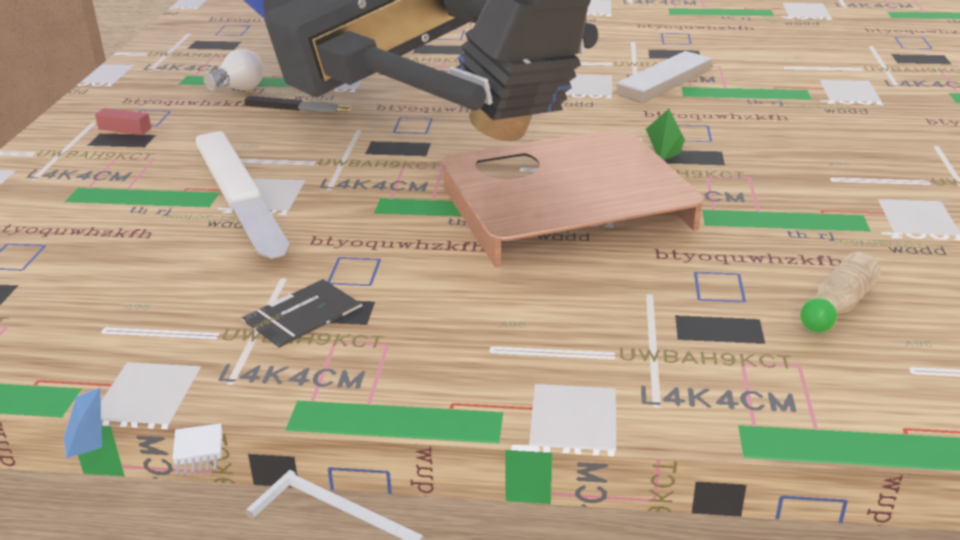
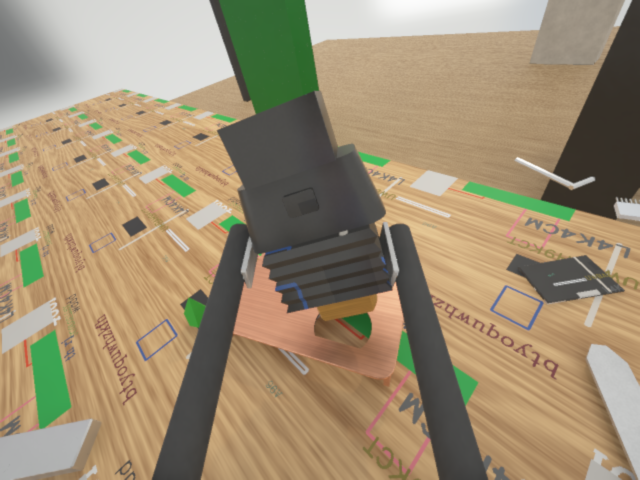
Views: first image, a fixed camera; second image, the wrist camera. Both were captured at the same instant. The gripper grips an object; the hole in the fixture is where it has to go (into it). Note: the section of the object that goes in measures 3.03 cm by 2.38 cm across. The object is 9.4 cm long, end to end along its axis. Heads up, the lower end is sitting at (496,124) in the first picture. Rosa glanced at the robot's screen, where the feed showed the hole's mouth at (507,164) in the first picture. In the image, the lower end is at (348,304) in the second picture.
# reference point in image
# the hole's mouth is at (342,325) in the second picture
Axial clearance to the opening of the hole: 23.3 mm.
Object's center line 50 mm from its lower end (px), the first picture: (528,36)
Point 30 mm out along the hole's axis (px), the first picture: (507,110)
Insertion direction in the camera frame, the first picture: [0.02, 0.85, 0.53]
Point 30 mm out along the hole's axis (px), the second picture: (335,295)
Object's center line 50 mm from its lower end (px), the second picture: (314,217)
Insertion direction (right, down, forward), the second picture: [0.17, 0.71, 0.68]
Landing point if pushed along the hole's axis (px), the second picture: (352,327)
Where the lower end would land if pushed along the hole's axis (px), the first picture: (497,166)
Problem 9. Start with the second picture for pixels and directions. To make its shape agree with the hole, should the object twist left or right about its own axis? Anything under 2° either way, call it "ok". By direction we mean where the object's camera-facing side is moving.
Left
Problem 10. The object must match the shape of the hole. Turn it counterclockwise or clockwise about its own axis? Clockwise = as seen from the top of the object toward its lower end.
Clockwise
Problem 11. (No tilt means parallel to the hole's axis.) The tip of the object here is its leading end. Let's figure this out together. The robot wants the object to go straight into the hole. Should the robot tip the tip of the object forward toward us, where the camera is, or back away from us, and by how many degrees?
Back away from us, 17 degrees.
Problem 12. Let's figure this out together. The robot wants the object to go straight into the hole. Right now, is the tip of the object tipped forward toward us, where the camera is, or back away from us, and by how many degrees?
Forward toward us, 17 degrees.
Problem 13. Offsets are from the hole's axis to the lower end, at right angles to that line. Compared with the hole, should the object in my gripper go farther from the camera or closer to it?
It should go farther from the camera.
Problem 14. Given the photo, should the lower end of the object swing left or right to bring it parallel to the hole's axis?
Left
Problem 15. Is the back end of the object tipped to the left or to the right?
left
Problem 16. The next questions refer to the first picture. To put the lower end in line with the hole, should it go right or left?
Right
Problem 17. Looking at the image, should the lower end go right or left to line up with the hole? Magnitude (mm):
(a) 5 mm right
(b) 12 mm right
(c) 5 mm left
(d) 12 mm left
a
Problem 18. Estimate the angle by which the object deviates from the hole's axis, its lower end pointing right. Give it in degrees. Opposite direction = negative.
-18
